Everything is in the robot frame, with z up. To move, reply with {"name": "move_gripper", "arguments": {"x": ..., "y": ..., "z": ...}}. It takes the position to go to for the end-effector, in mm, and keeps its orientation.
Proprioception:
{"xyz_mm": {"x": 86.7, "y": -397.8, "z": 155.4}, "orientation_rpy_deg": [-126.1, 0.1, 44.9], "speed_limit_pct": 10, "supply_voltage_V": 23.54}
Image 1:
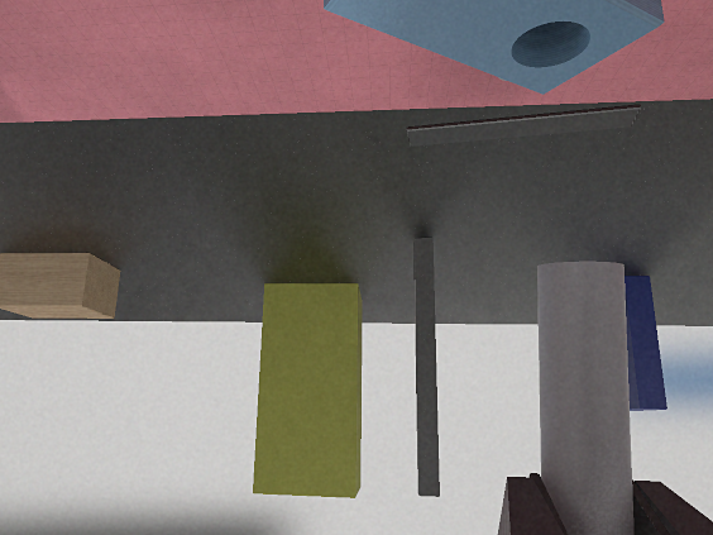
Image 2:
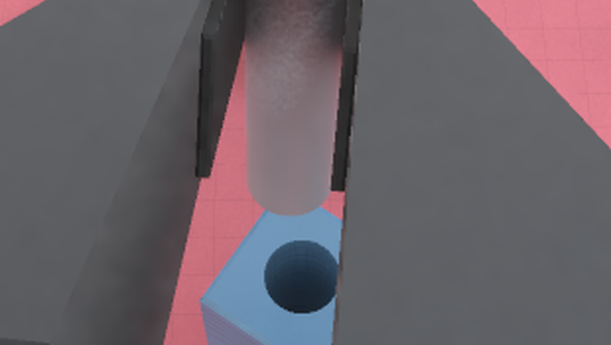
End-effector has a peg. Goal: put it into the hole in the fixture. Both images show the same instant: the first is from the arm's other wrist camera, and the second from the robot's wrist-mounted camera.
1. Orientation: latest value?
[-126.1, 0.1, 44.9]
